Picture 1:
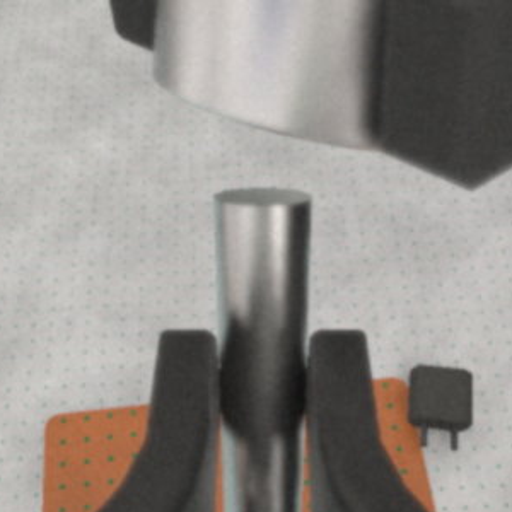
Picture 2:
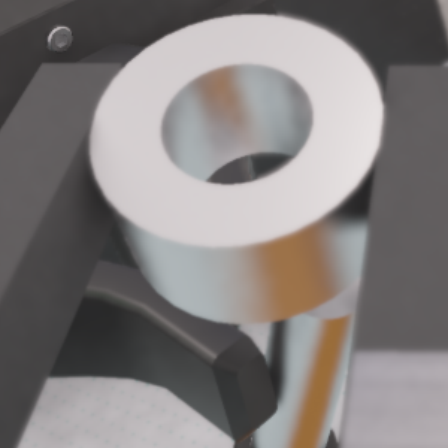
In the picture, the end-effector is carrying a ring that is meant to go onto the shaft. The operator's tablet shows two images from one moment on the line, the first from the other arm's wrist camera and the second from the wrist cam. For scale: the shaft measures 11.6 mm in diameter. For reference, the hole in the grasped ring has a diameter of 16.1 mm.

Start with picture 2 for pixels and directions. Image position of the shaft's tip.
(324, 277)

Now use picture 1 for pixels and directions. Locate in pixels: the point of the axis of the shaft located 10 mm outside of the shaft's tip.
(262, 102)

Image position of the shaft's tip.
(262, 196)

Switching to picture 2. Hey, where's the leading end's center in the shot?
(261, 207)

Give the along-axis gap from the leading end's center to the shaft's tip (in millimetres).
10.3

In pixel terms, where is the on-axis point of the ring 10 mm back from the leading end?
(247, 158)

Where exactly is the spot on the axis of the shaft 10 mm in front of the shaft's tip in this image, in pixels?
(334, 232)

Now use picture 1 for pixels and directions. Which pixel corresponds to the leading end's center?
(306, 105)

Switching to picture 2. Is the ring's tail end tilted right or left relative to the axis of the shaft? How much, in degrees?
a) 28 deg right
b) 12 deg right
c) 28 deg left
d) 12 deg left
d

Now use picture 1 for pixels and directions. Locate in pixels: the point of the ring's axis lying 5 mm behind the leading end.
(318, 49)

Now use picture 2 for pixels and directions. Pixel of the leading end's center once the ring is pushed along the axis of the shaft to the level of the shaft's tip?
(255, 255)

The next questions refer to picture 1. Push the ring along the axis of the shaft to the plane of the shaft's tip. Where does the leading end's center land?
(303, 210)

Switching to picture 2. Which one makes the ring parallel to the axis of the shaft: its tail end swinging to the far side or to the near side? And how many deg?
4 deg to the far side

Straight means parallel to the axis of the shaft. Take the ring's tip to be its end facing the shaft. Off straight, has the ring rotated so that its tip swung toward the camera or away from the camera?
Away from the camera

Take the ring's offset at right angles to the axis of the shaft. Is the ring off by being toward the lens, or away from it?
Away from the lens, 1.6 mm.

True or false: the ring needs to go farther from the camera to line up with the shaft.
False

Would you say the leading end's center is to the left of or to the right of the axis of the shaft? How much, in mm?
9.0 mm left

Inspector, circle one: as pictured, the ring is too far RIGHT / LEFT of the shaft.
Left

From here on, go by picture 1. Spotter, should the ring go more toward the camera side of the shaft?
No

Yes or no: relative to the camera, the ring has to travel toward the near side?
No
